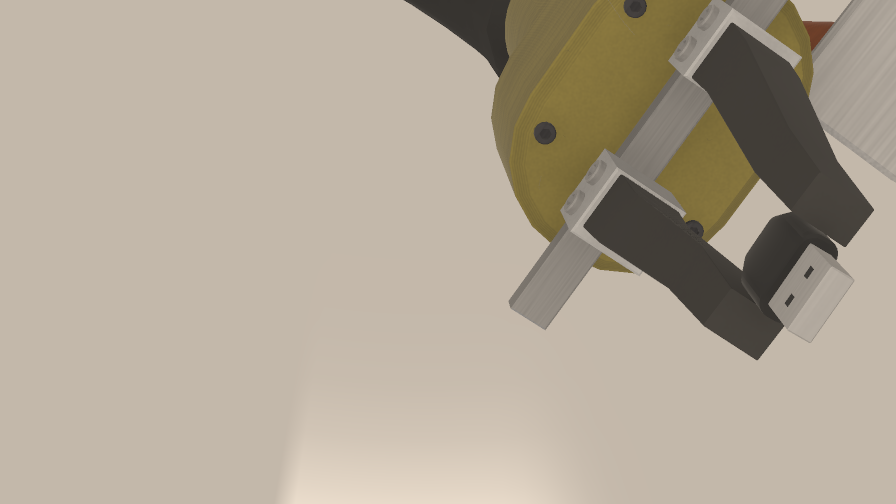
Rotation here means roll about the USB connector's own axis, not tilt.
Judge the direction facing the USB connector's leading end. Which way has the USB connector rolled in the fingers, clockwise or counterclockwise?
counterclockwise
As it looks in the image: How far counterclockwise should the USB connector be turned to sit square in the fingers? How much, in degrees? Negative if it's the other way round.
-3
